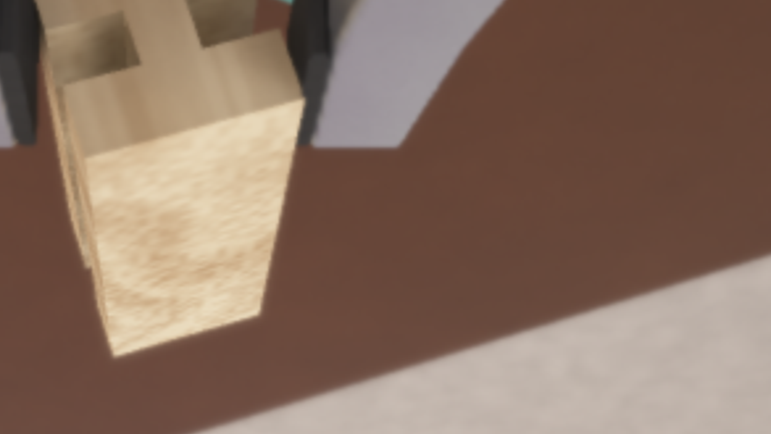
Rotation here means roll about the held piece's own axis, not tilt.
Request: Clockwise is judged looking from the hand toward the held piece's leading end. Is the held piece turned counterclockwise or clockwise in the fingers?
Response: Counterclockwise
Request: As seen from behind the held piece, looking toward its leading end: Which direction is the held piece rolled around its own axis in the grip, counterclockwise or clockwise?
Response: Counterclockwise
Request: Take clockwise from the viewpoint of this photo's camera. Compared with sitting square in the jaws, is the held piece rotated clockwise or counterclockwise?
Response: Counterclockwise
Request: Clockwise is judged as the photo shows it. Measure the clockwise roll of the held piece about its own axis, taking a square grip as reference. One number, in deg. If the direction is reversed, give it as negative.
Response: -16.6
